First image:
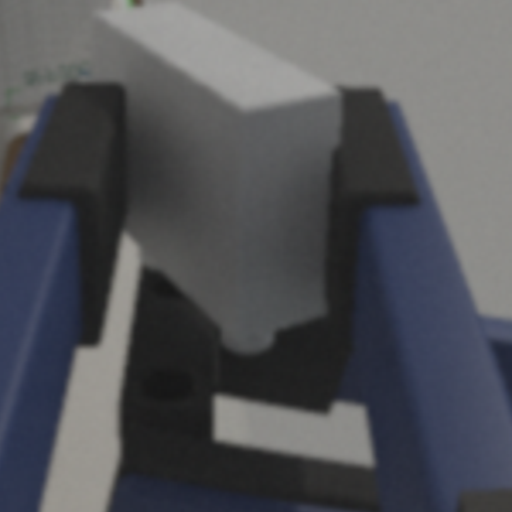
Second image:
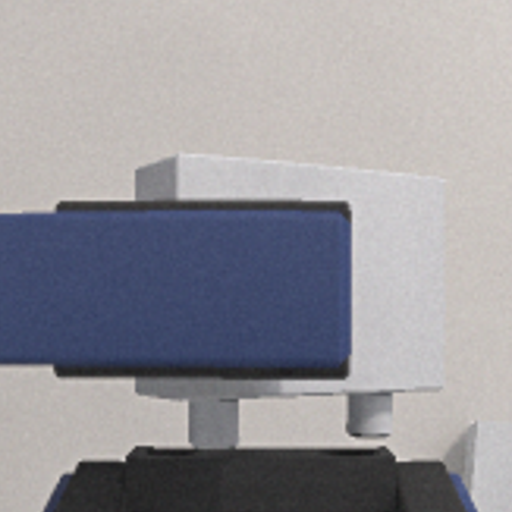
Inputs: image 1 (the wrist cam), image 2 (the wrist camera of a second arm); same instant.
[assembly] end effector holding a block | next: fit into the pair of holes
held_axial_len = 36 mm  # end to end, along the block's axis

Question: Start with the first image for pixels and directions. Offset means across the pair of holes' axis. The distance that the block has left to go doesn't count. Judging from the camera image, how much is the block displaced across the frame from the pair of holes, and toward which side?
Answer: 3.8 mm toward the right

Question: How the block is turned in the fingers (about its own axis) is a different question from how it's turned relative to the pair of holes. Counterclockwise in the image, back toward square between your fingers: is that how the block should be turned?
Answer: No

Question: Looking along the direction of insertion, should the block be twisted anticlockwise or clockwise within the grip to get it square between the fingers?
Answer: clockwise

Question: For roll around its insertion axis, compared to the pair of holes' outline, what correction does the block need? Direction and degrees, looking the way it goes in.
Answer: Clockwise 30°

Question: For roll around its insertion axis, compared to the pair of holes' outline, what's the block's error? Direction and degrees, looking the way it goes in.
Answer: Counterclockwise 30°

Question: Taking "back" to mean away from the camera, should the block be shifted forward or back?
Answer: forward
